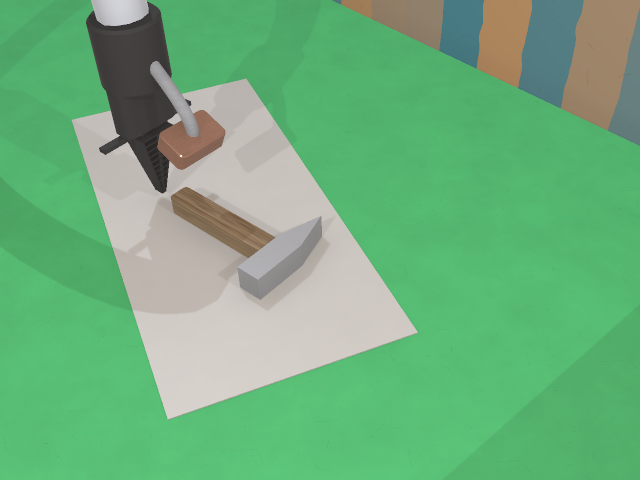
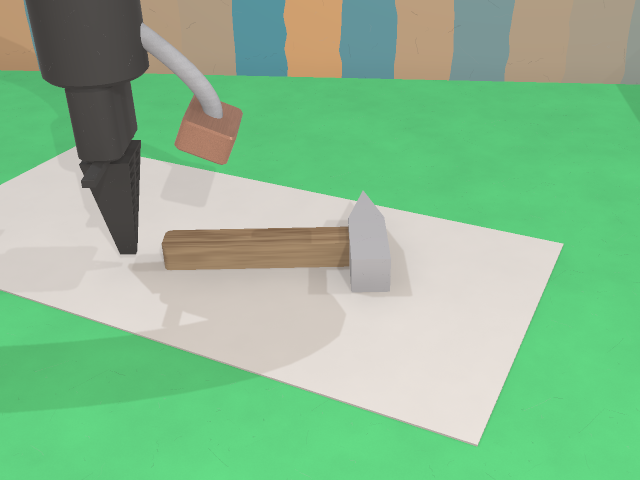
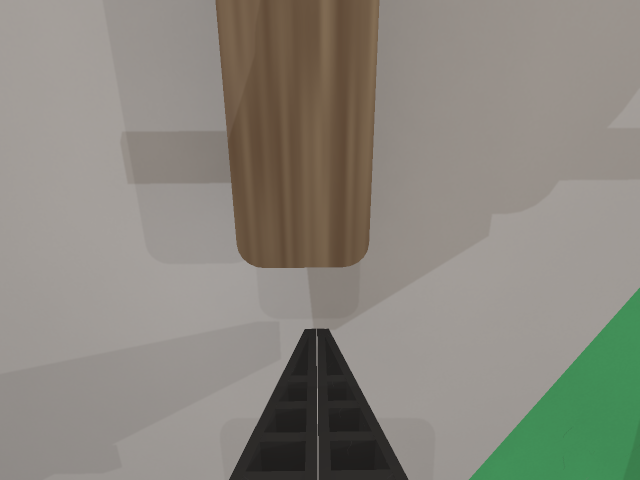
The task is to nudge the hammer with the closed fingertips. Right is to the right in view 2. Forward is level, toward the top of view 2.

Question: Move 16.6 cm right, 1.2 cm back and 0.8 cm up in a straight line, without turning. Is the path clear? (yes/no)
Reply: no
